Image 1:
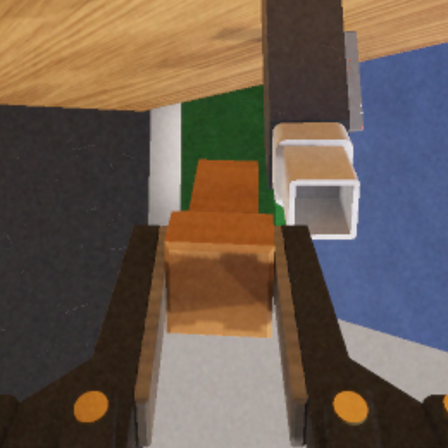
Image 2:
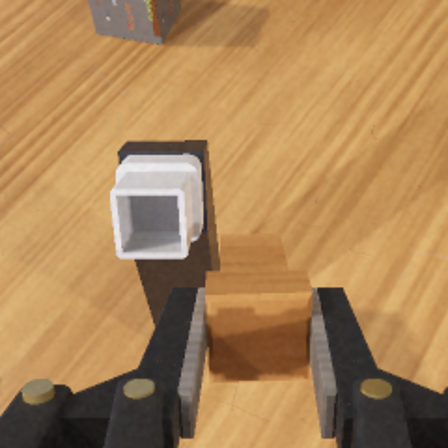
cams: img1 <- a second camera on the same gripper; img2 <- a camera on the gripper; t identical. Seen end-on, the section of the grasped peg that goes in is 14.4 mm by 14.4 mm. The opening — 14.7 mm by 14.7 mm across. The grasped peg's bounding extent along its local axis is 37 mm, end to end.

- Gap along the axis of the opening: 2.5 mm
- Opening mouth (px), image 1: (323, 210)
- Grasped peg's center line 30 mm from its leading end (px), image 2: (257, 323)
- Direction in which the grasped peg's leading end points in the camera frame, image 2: [-0.06, -0.49, 0.87]
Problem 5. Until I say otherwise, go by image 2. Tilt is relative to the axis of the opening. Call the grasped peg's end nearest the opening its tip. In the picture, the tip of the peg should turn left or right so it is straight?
right
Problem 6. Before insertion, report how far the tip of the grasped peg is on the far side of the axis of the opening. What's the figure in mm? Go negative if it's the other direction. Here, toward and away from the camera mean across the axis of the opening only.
2.2
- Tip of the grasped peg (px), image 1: (228, 186)
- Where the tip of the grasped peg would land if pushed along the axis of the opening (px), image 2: (250, 257)
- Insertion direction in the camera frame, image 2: [0.00, -0.45, 0.89]
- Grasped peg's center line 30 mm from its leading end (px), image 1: (220, 269)
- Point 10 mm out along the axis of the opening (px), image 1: (330, 236)
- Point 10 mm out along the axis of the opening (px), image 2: (142, 239)
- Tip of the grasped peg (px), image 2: (250, 261)
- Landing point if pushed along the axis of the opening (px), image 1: (228, 181)
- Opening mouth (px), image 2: (149, 224)
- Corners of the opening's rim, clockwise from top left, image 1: (295, 185), (354, 185), (350, 234), (293, 234)
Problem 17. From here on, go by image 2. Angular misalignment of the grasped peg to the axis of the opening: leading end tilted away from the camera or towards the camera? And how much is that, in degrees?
Towards, 1.7 degrees
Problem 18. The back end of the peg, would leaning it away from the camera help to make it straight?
No
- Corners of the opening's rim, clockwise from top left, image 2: (115, 195), (177, 194), (181, 252), (122, 253)
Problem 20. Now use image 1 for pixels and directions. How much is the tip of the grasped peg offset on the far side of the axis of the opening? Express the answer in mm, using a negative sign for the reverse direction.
-12.3
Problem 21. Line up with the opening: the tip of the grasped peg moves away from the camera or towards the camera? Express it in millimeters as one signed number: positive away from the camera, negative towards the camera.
12.3
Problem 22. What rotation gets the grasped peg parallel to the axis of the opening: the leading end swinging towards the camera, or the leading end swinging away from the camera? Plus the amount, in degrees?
Towards, 3.1 degrees
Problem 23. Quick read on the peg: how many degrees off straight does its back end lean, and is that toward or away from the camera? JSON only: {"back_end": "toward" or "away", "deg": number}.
{"back_end": "toward", "deg": 3.1}
